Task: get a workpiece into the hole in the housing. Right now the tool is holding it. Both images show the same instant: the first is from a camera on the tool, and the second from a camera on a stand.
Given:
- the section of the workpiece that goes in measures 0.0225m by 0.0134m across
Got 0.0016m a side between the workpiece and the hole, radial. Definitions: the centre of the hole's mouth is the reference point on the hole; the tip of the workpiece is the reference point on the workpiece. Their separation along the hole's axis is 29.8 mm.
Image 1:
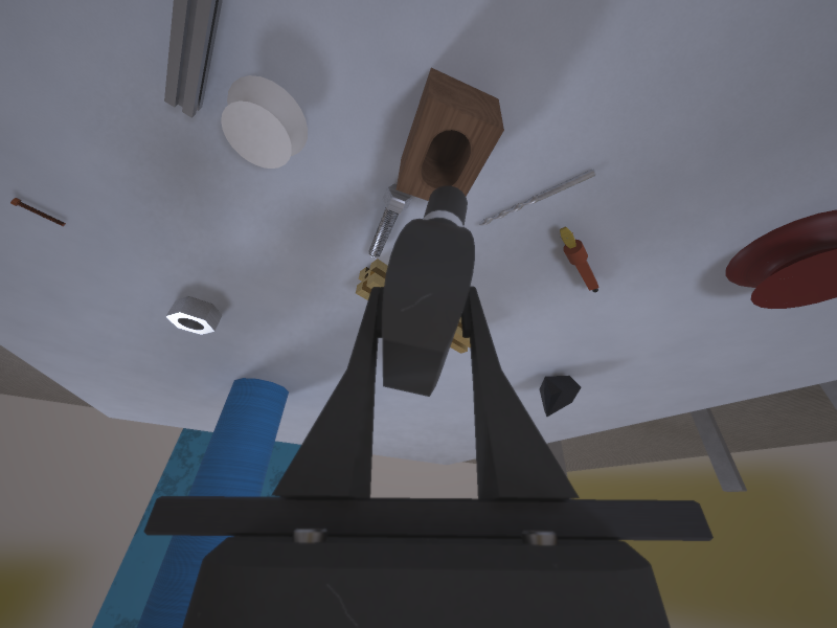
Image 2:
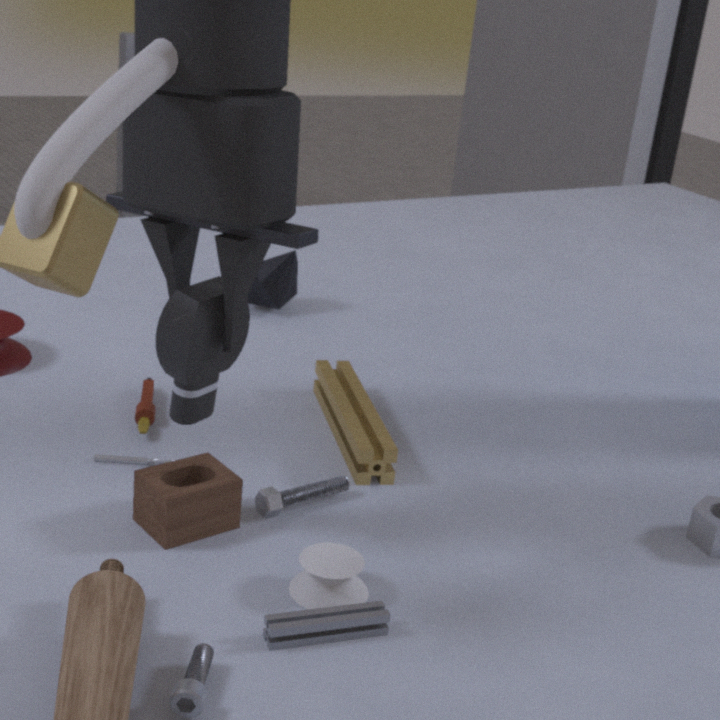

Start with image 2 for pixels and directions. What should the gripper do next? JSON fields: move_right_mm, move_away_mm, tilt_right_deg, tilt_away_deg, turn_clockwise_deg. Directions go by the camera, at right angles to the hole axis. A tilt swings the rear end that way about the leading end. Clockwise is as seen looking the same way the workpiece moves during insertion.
{"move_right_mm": 0.2, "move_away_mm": -1.1, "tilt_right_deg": -4, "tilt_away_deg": 7, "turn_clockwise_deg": 15}
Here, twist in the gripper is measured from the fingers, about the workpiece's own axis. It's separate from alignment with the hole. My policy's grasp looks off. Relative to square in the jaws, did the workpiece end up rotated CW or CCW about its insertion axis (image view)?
CW
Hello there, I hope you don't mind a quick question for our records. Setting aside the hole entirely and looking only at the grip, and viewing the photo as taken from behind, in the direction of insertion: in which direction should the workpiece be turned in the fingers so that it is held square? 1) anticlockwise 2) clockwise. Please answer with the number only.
1
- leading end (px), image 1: [446, 213]
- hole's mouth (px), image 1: [445, 163]
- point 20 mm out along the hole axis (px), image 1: [444, 194]
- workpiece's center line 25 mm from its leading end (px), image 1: [434, 262]
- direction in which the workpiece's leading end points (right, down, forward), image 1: [0.19, -0.79, 0.58]
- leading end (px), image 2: [191, 414]
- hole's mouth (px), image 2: [188, 474]
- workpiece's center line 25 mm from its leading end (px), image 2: [198, 365]
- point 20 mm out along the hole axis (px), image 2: [190, 435]
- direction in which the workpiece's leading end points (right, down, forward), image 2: [-0.19, 0.86, 0.47]
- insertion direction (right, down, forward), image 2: [-0.10, 0.92, 0.38]
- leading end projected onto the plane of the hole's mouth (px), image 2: [188, 473]
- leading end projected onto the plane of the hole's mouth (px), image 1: [447, 165]
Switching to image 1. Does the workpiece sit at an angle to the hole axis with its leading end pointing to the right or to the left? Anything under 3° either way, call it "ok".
right
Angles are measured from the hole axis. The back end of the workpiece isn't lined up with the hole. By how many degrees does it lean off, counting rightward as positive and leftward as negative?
-7.5°
